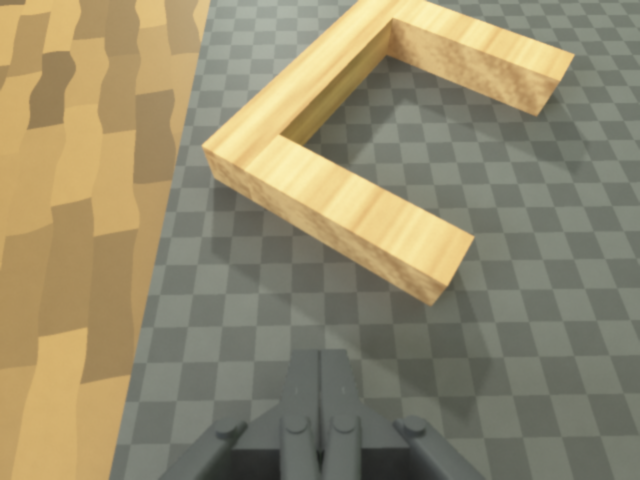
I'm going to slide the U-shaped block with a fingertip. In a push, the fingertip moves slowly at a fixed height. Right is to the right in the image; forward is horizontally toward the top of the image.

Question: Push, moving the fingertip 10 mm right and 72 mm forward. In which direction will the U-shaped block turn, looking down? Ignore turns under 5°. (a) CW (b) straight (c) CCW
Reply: b

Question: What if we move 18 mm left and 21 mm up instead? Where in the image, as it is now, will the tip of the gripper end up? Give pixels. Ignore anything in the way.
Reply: (250, 369)
